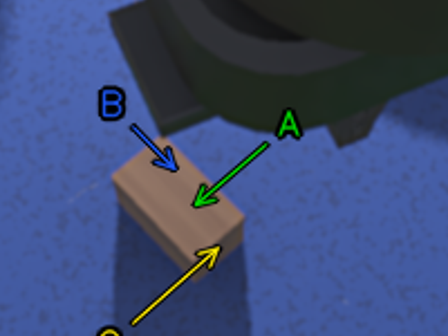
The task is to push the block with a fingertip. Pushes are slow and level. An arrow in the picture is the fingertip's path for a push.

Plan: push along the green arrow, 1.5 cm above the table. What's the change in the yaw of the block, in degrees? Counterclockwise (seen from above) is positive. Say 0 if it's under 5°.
-19
